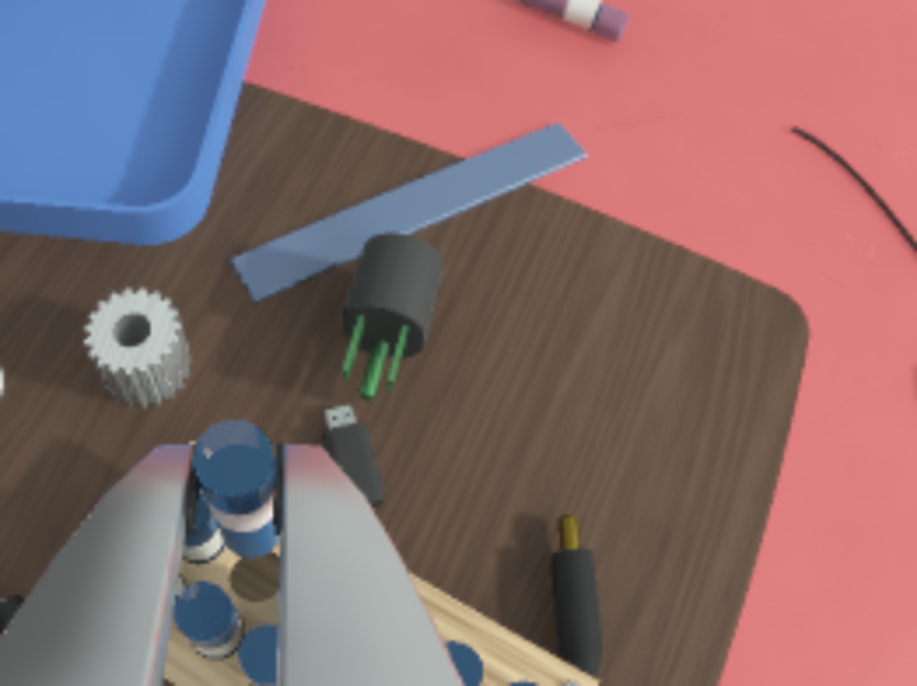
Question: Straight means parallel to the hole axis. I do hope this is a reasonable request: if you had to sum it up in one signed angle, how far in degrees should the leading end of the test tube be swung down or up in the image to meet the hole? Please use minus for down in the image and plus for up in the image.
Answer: -2°
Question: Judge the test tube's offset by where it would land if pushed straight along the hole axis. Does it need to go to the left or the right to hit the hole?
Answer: left
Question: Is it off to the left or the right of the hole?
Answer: right
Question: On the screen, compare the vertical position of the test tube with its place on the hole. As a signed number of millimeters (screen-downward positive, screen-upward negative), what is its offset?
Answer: -1.8 mm
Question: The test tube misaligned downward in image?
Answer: No
